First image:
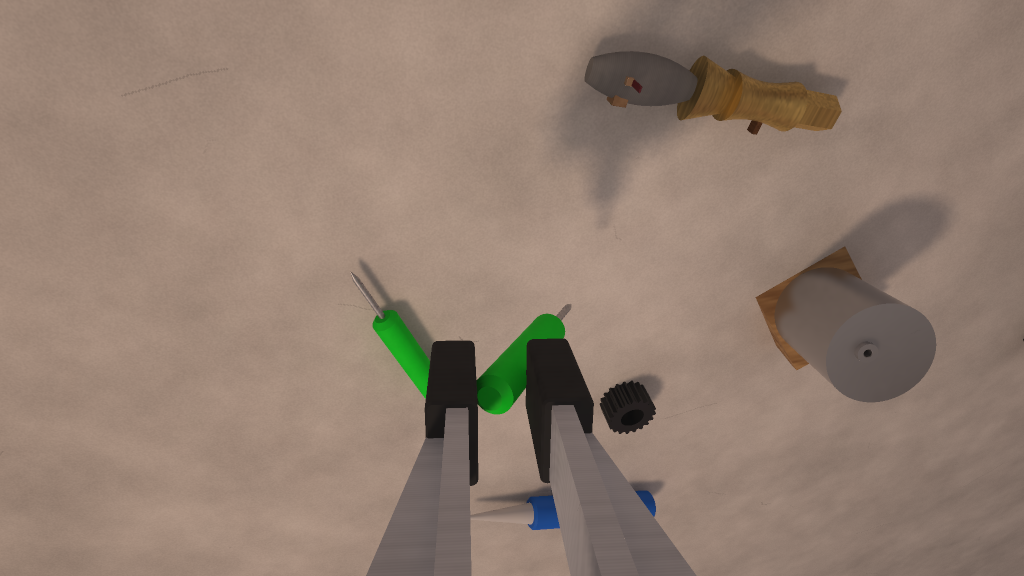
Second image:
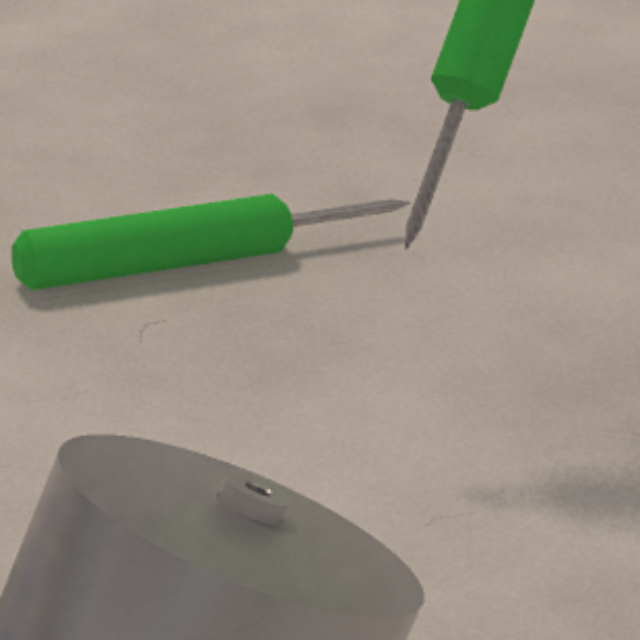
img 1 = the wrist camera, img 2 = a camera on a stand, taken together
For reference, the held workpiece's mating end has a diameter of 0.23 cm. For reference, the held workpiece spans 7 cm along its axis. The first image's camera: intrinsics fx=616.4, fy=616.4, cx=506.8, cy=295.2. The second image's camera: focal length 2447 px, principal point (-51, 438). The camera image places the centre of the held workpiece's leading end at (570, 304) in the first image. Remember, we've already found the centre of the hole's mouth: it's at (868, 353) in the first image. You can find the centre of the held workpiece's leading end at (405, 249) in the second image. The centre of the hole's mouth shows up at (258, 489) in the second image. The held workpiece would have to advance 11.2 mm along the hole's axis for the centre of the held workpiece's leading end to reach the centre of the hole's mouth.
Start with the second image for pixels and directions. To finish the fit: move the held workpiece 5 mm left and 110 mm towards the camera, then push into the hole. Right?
No. Tilt the held workpiece's tail end 3 deg right and 20 deg towards the camera, pivoting on its leading end. Then make that move, and push it straight in.
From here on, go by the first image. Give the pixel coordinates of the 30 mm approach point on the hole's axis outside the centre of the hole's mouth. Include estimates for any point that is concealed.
(920, 392)
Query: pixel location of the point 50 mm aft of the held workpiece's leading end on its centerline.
(519, 363)
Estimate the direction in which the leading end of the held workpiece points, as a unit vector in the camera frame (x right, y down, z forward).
[0.35, -0.29, 0.89]
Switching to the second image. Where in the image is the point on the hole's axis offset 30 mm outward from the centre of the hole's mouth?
(375, 215)
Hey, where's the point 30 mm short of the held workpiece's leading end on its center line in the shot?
(477, 54)
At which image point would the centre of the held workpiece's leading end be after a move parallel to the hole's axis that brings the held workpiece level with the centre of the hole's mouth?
(374, 321)
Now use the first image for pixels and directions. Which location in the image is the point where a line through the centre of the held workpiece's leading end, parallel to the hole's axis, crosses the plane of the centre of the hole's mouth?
(567, 293)
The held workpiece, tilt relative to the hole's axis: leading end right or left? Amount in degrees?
Right, 20 deg
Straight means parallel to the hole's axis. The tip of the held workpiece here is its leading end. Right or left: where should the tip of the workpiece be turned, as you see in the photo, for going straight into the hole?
left
